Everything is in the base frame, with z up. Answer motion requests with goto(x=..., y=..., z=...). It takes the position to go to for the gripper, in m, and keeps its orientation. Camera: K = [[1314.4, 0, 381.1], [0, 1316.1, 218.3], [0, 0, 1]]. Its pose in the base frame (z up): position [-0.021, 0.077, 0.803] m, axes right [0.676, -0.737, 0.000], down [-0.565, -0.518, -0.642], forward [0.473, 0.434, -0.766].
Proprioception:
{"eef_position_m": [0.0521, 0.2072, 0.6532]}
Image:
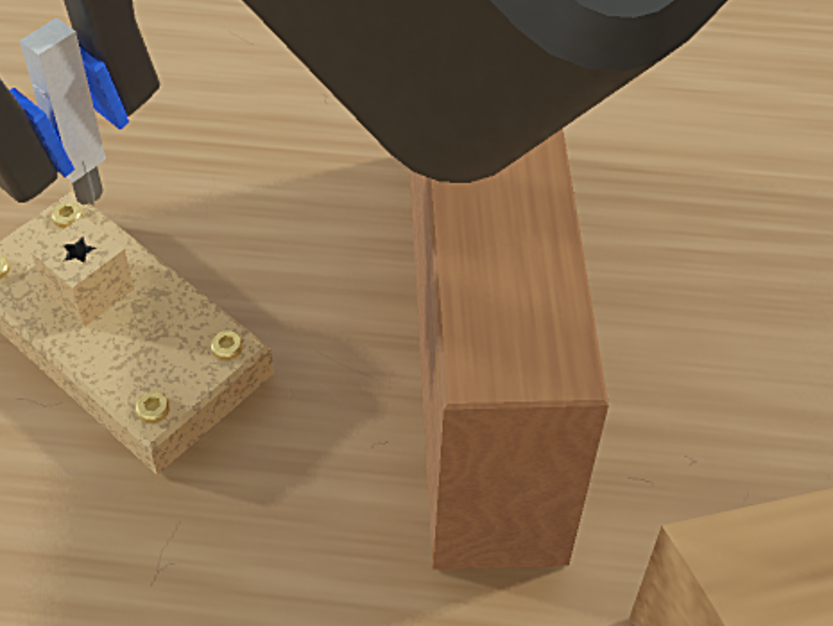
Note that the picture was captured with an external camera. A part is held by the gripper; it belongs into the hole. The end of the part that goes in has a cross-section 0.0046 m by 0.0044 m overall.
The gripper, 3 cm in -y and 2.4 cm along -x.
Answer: goto(x=0.0281, y=0.1772, z=0.6532)
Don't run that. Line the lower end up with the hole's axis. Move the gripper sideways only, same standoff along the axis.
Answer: goto(x=0.0513, y=0.2145, z=0.6532)
